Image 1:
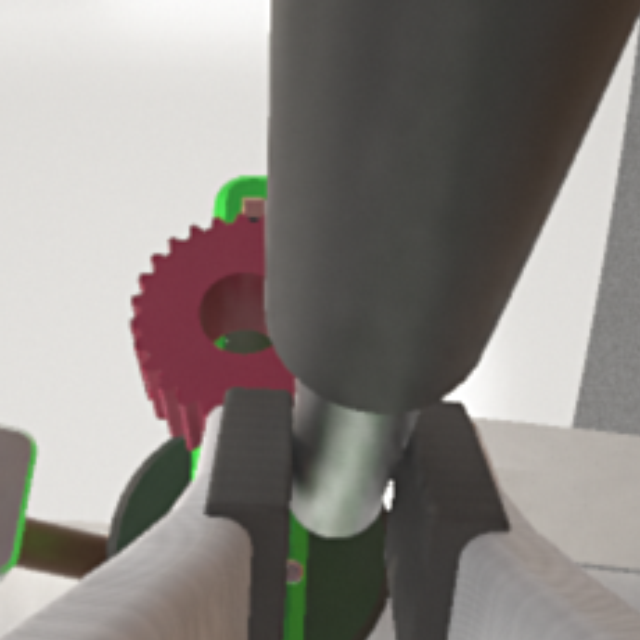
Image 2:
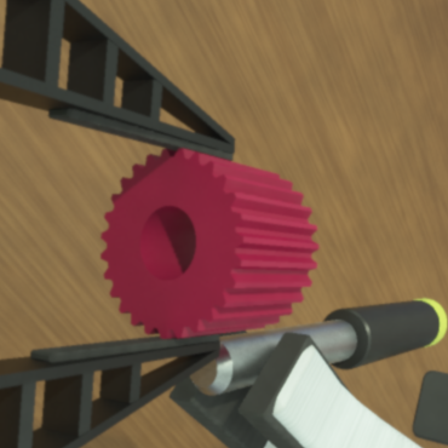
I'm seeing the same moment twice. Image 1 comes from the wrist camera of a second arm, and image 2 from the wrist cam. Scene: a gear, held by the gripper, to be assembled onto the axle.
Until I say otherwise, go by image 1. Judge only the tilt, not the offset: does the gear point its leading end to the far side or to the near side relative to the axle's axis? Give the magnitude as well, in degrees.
near side, 1 degree
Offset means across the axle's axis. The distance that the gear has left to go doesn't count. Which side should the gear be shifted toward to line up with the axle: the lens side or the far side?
the lens side
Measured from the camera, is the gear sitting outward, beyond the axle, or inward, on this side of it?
Outward
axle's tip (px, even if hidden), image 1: (334, 494)
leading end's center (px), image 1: (244, 312)
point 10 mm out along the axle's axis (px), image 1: (329, 516)
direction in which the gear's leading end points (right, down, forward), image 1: [-0.01, -0.24, -0.97]
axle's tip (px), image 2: (202, 368)
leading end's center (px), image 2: (252, 249)
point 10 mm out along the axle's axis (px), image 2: (159, 377)
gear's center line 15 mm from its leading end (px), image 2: (187, 244)
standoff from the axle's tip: 2.1 mm
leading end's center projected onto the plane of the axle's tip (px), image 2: (259, 249)
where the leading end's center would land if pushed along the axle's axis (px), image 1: (244, 305)
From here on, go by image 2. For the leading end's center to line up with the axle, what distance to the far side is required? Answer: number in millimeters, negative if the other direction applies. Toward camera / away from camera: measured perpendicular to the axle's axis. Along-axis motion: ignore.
16.5
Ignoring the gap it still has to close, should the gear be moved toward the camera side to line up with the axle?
No
